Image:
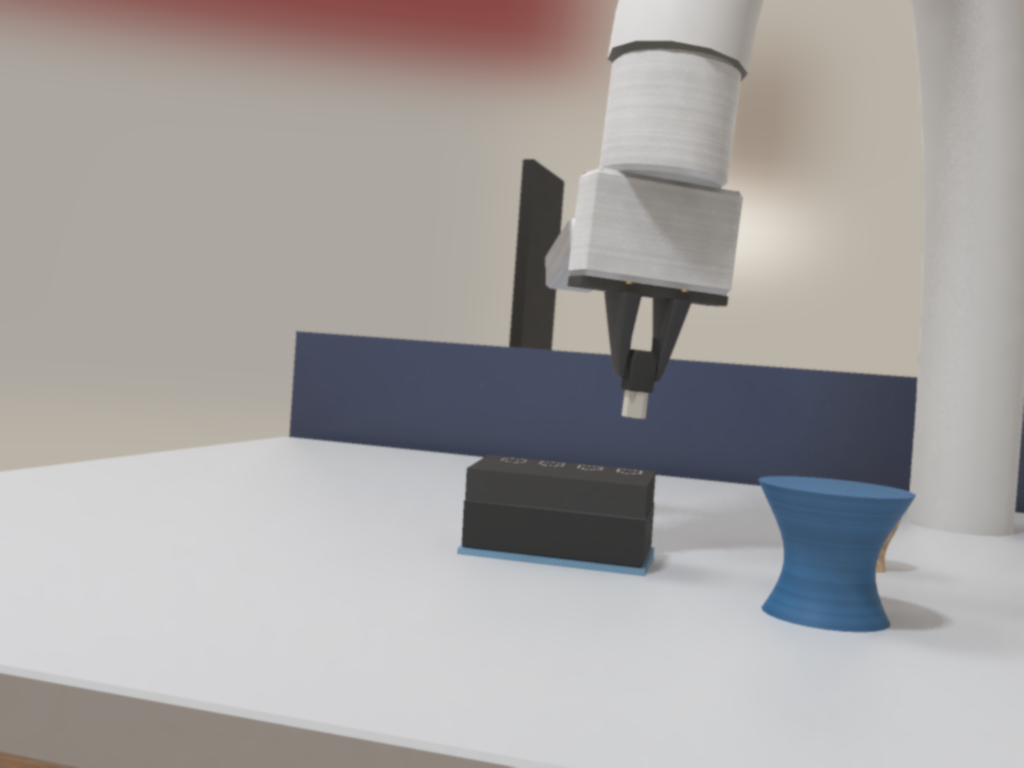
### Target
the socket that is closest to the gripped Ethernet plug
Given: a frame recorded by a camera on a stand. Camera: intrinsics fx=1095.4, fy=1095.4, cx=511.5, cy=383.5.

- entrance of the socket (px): (629, 471)
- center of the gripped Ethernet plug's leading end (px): (633, 417)
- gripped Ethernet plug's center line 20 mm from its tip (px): (637, 382)
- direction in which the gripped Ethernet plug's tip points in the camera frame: [-0.12, 0.99, 0.04]
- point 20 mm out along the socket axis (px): (631, 437)
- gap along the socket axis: 31 mm
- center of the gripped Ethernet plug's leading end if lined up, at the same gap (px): (633, 417)
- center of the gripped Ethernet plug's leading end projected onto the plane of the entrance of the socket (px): (629, 471)
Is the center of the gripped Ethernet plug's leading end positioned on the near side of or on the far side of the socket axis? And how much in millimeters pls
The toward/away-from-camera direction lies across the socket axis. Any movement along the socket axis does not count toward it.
Hard to tell from this view: probably between 2 mm to the near side and 11 mm to the far side. I'd look again from closer, or from another side.
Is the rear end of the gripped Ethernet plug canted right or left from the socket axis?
right
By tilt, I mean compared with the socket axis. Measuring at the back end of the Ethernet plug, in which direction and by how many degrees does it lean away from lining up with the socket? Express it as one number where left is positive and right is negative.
-3°
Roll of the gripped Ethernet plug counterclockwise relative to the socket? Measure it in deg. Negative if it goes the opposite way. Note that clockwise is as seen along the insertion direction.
30
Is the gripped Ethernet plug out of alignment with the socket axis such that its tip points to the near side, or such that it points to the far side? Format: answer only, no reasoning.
near side
